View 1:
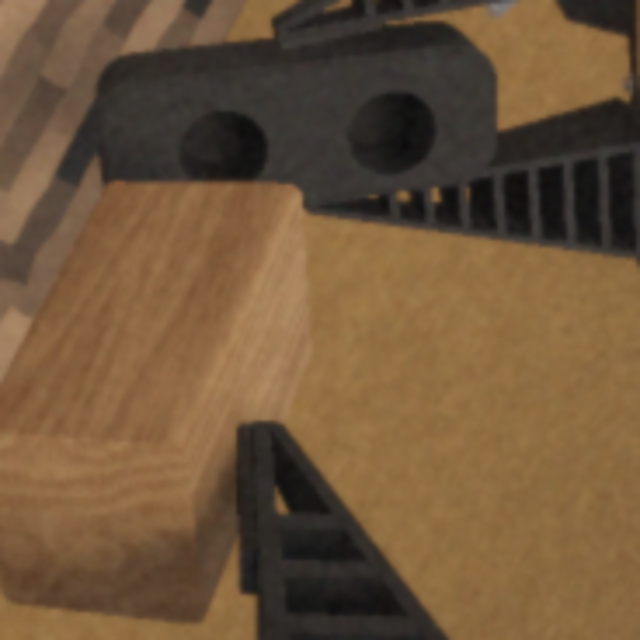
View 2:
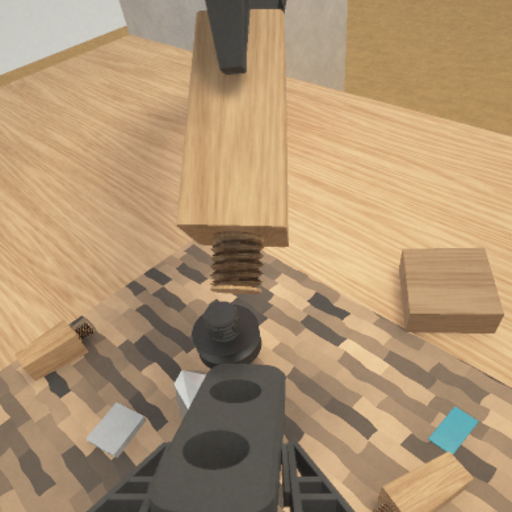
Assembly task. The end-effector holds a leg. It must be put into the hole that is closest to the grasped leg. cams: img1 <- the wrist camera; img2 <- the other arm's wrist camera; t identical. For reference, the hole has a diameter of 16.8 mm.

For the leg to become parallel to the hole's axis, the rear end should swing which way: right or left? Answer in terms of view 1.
Right
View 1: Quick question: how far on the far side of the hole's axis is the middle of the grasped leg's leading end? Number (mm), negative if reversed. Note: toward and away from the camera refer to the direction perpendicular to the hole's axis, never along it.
-0.7
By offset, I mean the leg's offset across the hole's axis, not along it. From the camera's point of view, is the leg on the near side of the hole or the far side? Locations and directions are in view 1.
The near side.
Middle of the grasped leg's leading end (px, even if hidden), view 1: [229, 225]
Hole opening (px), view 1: [223, 152]
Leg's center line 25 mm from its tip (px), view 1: [193, 304]
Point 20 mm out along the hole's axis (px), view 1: [234, 196]
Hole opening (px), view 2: [235, 390]
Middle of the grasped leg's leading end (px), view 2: [236, 292]
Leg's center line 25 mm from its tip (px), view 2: [238, 206]
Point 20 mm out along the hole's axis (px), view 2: [234, 331]
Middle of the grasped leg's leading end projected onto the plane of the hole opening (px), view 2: [237, 388]
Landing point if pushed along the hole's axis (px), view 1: [213, 152]
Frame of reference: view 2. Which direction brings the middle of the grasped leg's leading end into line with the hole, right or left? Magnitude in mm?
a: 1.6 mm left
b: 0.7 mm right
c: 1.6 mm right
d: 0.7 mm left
d
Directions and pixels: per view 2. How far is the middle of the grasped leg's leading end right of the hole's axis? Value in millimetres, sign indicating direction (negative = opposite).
0.7
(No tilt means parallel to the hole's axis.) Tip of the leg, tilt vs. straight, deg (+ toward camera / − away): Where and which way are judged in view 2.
17°
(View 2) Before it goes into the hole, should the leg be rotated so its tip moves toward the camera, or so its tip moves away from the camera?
It should be rotated so its tip moves away from the camera.
